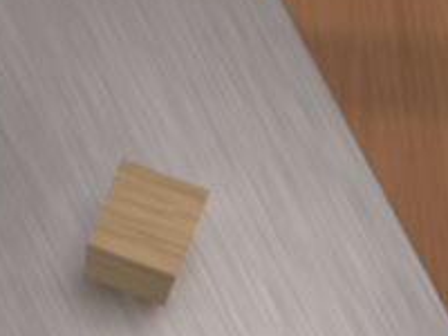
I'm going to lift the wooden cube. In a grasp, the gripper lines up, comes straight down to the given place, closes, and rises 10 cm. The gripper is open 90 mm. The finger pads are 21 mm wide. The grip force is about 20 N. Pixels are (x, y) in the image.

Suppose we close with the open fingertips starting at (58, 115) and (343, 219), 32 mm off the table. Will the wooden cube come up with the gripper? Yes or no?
No
